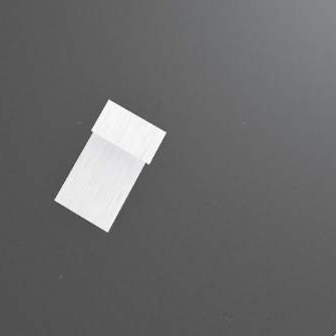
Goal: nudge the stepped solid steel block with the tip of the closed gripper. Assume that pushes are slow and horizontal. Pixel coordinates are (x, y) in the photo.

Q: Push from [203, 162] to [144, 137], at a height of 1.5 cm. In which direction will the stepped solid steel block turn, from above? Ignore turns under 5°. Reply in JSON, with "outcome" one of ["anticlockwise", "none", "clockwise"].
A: {"outcome": "anticlockwise"}
